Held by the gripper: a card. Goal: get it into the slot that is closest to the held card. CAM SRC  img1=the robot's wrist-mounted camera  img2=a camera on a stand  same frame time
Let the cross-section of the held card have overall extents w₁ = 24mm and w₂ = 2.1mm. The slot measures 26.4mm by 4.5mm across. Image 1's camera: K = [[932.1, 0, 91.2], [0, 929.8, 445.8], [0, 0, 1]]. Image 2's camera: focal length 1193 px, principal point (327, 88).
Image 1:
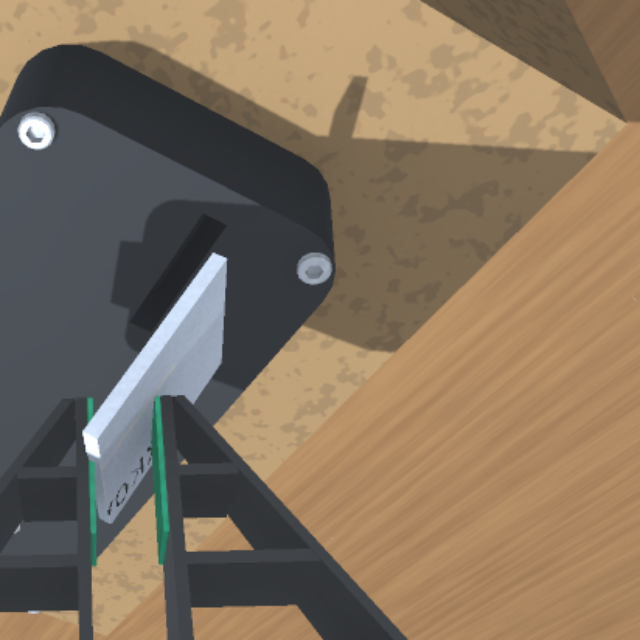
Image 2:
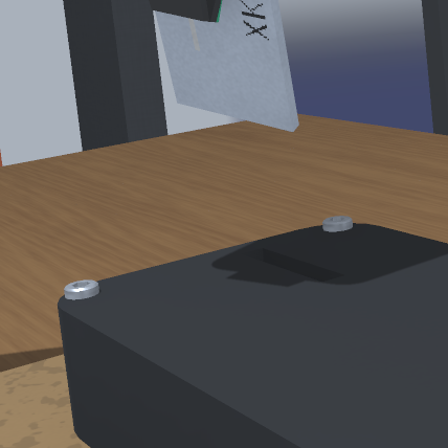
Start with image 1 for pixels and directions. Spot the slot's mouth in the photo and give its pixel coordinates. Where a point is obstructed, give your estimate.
(175, 276)

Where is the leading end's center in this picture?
(218, 310)

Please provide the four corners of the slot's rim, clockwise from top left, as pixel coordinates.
(203, 213), (227, 225), (151, 332), (129, 322)

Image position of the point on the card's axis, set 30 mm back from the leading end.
(105, 471)

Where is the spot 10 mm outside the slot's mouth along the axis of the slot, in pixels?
(171, 313)

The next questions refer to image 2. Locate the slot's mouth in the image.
(290, 264)

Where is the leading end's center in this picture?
(236, 114)

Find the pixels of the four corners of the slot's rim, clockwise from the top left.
(240, 253), (262, 248), (345, 275), (321, 282)

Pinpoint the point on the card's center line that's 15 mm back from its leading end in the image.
(222, 44)

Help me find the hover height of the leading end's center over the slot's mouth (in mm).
24.2 mm

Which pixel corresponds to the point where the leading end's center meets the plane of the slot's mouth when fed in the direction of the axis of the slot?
(252, 248)

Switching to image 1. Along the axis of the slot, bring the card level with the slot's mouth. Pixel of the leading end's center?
(224, 215)

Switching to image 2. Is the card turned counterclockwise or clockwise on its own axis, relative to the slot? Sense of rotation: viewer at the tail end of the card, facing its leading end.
counterclockwise

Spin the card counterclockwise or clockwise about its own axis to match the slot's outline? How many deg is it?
clockwise, 25°

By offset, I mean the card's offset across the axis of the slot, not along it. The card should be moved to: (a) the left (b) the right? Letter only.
b

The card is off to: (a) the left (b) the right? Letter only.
a

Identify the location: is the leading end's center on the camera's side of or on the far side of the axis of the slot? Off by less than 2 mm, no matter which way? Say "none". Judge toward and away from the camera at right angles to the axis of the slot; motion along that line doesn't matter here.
far side

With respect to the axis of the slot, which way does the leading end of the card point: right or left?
right

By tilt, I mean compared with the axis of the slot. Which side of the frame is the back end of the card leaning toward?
Left

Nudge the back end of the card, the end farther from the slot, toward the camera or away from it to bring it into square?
Away from it
